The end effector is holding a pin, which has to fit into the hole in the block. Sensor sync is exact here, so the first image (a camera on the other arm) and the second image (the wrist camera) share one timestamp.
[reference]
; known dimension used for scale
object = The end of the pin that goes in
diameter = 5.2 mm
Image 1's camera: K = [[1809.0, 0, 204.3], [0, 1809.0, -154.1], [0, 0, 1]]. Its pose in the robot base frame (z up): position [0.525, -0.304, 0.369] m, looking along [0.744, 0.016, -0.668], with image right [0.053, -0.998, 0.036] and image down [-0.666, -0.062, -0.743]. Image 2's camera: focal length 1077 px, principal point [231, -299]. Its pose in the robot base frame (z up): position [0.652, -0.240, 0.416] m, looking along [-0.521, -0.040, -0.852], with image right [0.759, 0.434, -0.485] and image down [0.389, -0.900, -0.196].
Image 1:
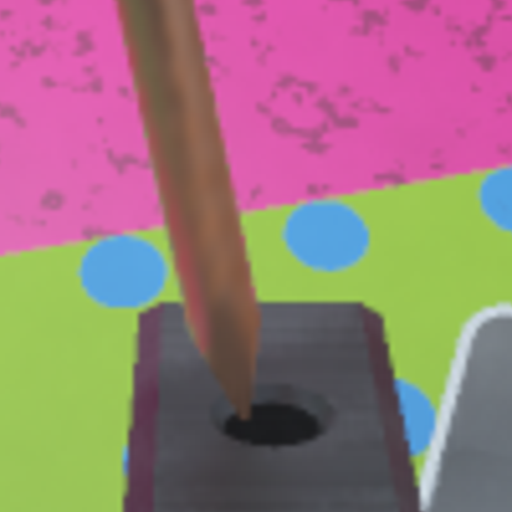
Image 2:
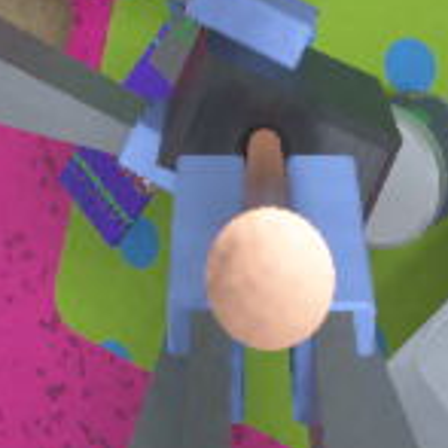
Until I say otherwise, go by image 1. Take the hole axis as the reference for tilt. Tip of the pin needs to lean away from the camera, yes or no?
No
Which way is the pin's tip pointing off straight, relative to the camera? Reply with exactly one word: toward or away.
away
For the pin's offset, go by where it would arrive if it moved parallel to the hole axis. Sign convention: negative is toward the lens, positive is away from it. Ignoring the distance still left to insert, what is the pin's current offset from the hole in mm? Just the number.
-1
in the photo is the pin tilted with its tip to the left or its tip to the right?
right
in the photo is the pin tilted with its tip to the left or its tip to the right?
right
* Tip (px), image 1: [245, 416]
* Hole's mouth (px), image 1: [272, 413]
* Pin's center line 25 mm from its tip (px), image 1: [176, 100]
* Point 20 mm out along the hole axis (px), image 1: [274, 148]
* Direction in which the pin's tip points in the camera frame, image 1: [0.19, 0.94, 0.29]
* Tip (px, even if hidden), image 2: [264, 139]
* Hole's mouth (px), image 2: [263, 152]
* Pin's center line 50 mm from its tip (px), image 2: [266, 207]
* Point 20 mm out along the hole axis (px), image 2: [267, 208]
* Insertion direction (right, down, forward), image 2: [0.01, 0.02, 1.00]
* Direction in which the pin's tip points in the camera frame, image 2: [0.02, 0.24, 0.97]
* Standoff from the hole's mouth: 0.000 m
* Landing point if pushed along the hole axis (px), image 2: [264, 138]
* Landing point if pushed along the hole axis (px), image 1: [244, 419]
